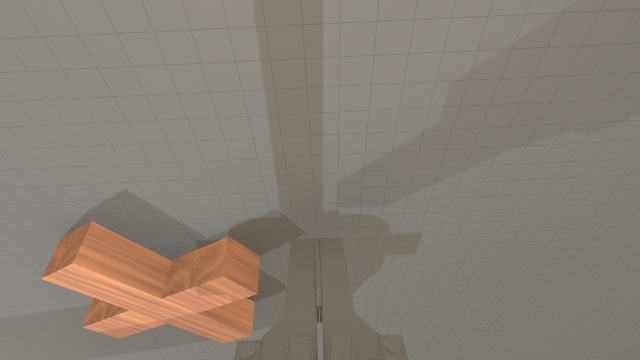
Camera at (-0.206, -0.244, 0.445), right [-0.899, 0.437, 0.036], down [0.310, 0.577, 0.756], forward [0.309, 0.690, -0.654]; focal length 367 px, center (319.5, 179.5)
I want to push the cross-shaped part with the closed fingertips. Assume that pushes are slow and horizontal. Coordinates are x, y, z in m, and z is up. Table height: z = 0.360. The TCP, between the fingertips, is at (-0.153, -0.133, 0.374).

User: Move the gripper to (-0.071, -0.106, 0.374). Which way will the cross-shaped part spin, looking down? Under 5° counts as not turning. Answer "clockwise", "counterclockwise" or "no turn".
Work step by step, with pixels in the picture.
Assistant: The push goes from (316, 249) to (193, 314).
In the picture, it goes mostly left.
The center of mass is at (168, 292). Projected to the push's height, it's at (166, 303).
The push's line passes below the center of mass.
Pushing left, below the center of mass, turns it clockwise.
Answer: clockwise

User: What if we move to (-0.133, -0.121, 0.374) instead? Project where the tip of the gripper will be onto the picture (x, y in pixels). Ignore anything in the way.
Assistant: (285, 274)

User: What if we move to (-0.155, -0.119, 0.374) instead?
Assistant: (337, 264)

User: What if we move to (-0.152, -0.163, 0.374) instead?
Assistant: (272, 208)

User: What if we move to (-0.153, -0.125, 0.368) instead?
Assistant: (325, 244)

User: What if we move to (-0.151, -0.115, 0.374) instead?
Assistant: (331, 270)

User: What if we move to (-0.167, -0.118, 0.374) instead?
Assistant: (364, 258)
